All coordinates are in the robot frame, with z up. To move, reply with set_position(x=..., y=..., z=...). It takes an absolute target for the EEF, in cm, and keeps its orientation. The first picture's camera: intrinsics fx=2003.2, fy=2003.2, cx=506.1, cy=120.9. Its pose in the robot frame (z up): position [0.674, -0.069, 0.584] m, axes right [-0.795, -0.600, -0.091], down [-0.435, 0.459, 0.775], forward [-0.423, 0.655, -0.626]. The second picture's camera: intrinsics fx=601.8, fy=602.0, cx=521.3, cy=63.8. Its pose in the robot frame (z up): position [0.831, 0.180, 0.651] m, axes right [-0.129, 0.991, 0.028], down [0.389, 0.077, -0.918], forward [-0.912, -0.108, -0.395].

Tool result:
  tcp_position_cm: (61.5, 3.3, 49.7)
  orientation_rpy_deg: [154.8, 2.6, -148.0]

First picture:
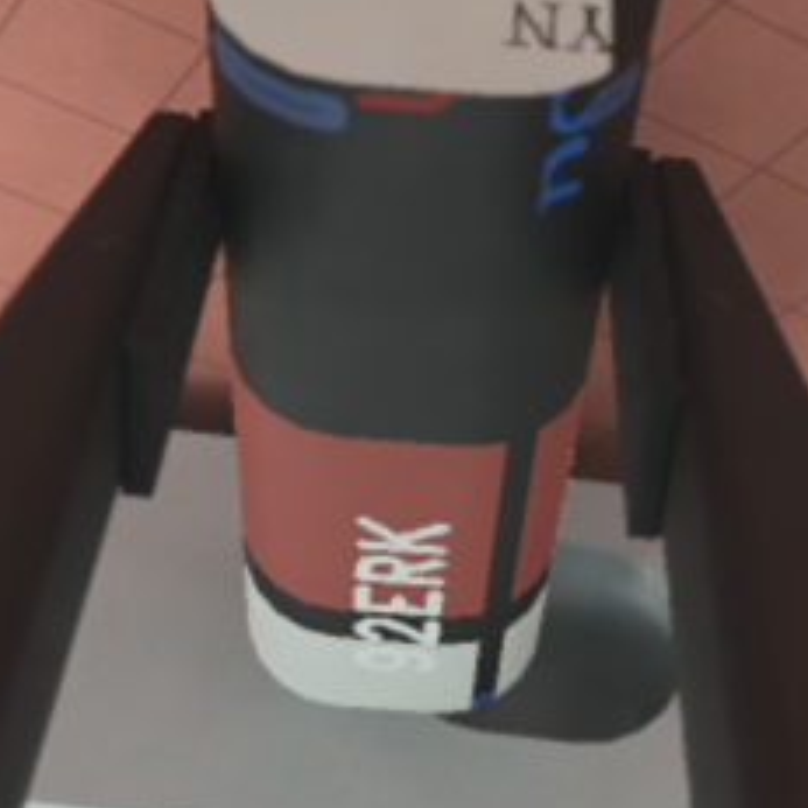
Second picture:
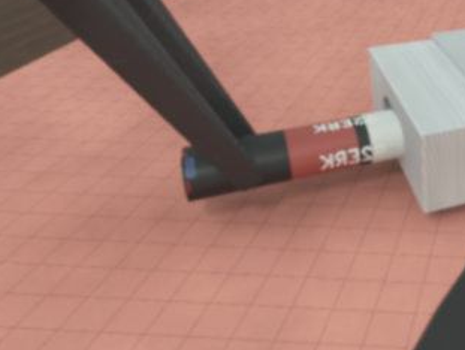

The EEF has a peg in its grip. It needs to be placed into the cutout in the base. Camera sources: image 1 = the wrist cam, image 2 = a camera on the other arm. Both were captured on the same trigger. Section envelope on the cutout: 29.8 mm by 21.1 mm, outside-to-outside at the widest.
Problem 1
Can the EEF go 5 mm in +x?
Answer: set_position(x=62.0, y=3.3, z=49.7)
